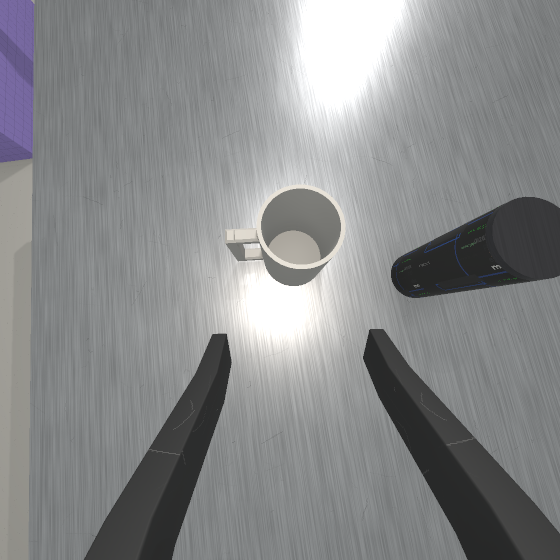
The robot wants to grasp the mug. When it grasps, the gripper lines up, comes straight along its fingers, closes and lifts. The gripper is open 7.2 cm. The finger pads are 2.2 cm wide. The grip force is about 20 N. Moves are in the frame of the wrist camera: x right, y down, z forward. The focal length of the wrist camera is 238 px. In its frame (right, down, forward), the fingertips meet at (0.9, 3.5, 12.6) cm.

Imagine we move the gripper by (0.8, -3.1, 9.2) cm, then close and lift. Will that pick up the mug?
No

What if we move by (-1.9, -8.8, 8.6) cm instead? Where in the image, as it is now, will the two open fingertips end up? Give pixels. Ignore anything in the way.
(228, 221) and (309, 219)

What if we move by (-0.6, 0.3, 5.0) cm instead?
(235, 332) and (332, 329)

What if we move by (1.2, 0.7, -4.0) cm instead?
(240, 401) and (439, 394)

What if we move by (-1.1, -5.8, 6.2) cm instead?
(232, 252) and (324, 249)

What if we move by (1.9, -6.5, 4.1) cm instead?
(269, 238) and (371, 236)

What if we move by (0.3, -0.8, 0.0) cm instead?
(234, 334) and (370, 330)

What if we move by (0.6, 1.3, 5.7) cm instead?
(253, 344) and (347, 341)

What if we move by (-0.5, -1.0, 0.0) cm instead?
(220, 329) and (356, 324)
